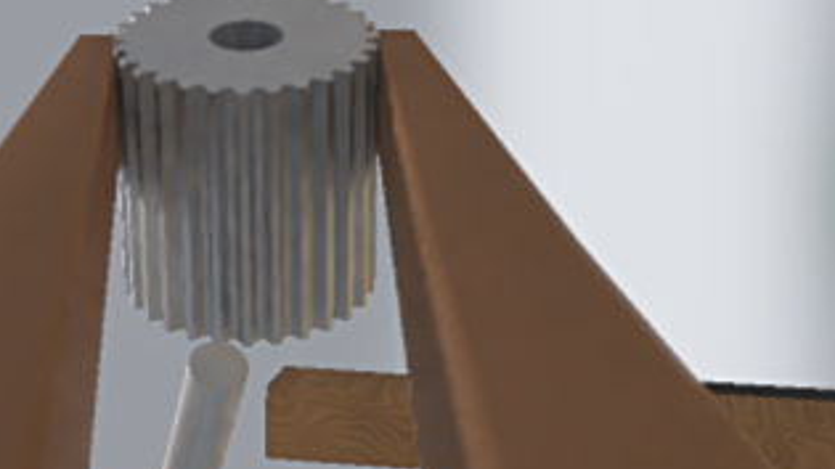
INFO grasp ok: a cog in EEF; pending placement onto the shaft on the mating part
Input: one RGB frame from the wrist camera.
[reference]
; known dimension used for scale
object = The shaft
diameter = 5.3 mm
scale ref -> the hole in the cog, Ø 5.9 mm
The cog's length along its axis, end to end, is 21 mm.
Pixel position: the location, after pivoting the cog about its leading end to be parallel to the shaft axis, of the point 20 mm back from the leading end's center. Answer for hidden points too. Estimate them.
(293, 113)
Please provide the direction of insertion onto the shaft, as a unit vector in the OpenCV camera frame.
[-0.18, 0.71, 0.68]
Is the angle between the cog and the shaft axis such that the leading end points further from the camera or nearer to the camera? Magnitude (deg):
nearer, 19.4°
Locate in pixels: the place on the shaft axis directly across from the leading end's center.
(247, 257)
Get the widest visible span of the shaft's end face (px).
61 px
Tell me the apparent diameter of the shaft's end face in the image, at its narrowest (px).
50 px
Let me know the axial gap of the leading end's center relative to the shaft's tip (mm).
15.6 mm
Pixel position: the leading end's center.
(250, 276)
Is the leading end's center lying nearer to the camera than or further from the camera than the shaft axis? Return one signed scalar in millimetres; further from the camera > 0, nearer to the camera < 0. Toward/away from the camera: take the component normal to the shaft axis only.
-1.9
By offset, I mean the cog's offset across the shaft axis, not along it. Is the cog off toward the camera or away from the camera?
toward the camera
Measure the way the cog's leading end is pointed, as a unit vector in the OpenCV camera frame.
[0.01, 0.92, 0.39]
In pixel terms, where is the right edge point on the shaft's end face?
(248, 373)
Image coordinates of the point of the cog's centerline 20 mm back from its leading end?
(246, 52)
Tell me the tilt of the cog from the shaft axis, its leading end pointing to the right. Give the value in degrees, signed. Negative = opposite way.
13.6
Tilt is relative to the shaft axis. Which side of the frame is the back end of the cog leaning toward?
Left
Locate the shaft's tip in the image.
(218, 366)
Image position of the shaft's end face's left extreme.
(189, 358)
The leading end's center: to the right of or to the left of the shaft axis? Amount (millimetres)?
right, 0.6 mm
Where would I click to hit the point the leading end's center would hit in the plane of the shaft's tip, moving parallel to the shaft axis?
(221, 385)
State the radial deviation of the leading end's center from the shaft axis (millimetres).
2.0 mm
